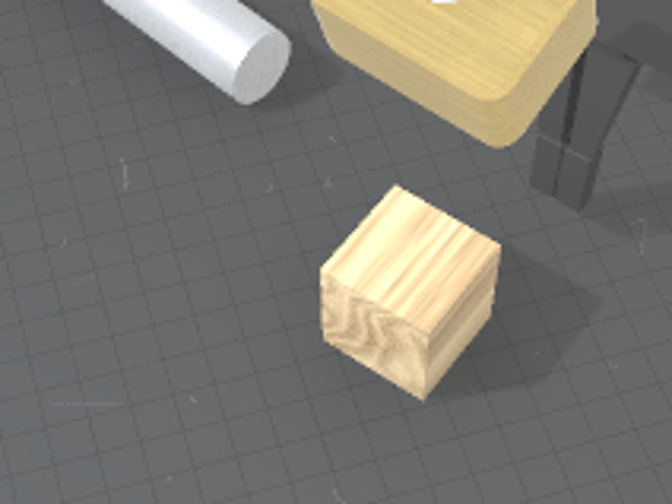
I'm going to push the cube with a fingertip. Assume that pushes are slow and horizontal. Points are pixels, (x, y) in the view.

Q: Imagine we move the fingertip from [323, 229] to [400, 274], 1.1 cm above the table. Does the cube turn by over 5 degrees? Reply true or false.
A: true
